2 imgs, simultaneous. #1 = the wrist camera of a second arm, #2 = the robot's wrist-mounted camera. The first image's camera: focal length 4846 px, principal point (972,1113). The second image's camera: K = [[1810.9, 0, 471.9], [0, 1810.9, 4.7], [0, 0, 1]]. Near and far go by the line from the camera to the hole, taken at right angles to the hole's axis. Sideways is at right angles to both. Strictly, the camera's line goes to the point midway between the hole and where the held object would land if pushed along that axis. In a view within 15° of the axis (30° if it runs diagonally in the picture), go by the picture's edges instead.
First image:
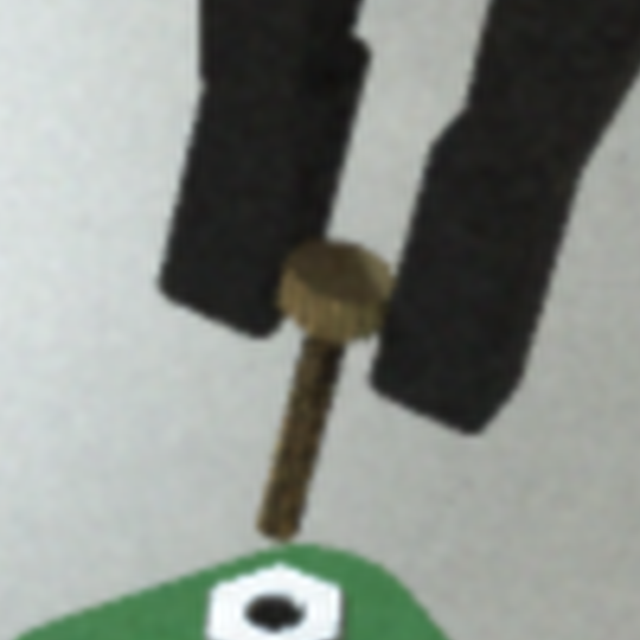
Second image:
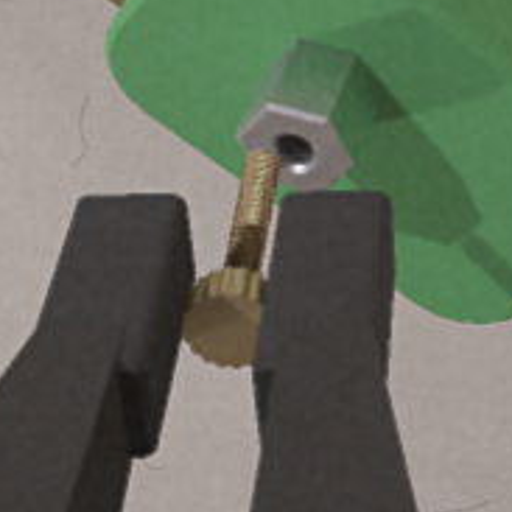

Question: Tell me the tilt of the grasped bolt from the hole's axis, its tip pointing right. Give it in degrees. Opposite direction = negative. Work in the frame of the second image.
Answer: -9

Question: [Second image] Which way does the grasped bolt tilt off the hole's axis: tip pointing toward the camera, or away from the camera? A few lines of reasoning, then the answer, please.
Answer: Tip at (262,163)
20 mm back along its center line: (232,321)
If it were straight, that would be at (176,341)
The difference has a component of 34.7 px toward the camera
At about 8.52 px/mm, that's 34.7 / 8.52 = 4.1 mm
Its back end leans asin(4.1 / 20) = 12° that way, so its tip points away from the camera
Answer: Away

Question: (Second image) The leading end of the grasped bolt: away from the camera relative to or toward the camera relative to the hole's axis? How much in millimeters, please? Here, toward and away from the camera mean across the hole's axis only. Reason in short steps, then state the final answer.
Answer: The second image: tip at (262,163), hole at (293,153)
The first image: tip at (276,530), hole at (275,611)
Let g be the gap along the axis, d the offset away from the second image's camera, and s the offset to the right in the second image
s ≈ -1.9 mm
In the second image it looks 1.8 mm out along the axis: 0.72 g + 0.69 d + 0.01 s = 1.8
In the first image it looks 5.4 mm out along the axis: 0.77 g - 0.39 d - 0.5 s = 5.4
Solving: g = 4.7 mm, d = -2.2 mm
Answer: Toward, 2.2 mm
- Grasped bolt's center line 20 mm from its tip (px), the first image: (339,286)
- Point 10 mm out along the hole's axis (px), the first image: (266,493)
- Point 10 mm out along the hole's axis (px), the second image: (255,233)
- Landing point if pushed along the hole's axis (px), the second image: (280,127)
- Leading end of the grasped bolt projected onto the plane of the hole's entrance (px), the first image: (280,584)

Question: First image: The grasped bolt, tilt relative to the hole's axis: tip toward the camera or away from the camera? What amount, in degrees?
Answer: 0°

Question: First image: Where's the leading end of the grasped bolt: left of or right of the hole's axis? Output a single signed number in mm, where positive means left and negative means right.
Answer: -0.5

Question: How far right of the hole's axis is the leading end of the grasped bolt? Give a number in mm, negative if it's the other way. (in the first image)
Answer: 0.5
